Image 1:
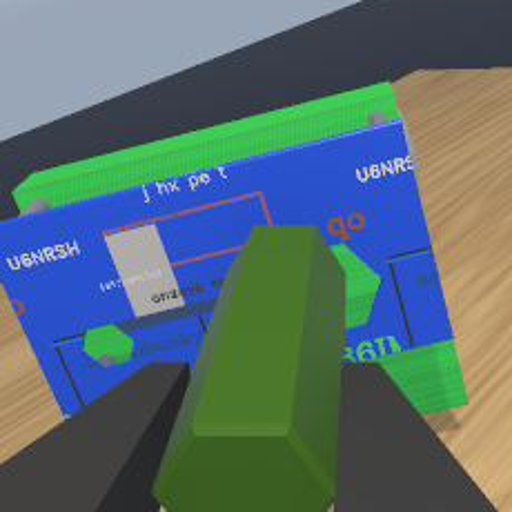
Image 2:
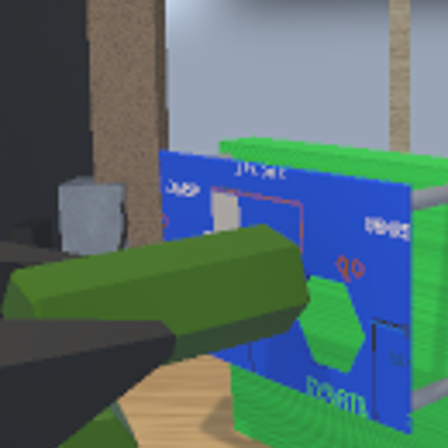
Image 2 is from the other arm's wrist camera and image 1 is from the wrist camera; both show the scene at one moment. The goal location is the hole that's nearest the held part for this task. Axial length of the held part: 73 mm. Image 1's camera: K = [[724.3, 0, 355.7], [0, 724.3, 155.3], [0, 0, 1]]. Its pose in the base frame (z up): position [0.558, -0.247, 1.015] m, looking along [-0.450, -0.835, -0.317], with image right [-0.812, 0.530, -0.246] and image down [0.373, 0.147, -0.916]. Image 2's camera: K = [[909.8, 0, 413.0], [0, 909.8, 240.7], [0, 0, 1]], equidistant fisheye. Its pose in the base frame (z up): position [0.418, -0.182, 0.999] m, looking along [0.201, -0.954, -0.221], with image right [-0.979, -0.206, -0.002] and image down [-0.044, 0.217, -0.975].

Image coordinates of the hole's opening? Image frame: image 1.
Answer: (327, 292)
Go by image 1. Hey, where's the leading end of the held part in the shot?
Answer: (287, 270)
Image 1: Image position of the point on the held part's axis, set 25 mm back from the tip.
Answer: (276, 326)
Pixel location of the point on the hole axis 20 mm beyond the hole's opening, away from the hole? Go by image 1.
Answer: (328, 333)
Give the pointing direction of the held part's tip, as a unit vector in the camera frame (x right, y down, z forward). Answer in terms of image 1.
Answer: [0.00, -0.33, 0.94]
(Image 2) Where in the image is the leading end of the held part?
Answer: (279, 277)
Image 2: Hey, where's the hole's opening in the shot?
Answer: (326, 325)
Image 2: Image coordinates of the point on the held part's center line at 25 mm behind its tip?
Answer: (200, 295)
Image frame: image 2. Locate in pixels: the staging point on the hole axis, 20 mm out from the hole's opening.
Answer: (269, 342)
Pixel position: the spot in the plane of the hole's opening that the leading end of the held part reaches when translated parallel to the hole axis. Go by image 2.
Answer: (308, 270)
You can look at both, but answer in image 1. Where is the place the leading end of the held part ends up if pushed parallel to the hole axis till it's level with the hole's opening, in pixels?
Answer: (288, 252)
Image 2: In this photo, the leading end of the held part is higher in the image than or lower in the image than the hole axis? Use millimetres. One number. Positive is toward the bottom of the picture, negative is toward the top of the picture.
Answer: -16
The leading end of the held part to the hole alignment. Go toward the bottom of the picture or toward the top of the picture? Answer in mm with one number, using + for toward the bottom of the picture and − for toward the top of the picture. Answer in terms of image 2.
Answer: 16
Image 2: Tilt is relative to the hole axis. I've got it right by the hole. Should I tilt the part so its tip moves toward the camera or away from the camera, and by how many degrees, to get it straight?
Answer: Tip away from the camera, 3°
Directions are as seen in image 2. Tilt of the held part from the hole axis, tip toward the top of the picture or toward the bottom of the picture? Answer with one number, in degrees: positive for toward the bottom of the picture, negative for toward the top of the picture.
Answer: 1
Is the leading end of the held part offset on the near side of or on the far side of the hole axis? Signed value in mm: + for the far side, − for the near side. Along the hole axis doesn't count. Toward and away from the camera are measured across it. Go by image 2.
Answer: 1
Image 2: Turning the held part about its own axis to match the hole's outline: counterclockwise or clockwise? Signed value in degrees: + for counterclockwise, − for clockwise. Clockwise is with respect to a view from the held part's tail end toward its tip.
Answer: 14
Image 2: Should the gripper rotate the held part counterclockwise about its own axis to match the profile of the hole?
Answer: Yes
